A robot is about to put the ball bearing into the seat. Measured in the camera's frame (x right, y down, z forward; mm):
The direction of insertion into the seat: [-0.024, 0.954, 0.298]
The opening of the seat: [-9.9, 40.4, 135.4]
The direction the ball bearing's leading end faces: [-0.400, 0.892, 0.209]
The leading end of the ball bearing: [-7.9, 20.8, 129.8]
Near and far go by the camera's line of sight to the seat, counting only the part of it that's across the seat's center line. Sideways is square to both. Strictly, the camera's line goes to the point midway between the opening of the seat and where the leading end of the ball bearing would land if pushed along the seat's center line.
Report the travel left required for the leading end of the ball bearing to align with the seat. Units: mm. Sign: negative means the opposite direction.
1.5
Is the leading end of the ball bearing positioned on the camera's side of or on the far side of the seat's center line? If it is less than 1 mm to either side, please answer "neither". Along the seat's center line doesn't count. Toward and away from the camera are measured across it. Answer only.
neither
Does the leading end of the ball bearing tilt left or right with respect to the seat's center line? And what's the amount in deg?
Left, 22.4°
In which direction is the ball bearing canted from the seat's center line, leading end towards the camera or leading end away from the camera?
Towards
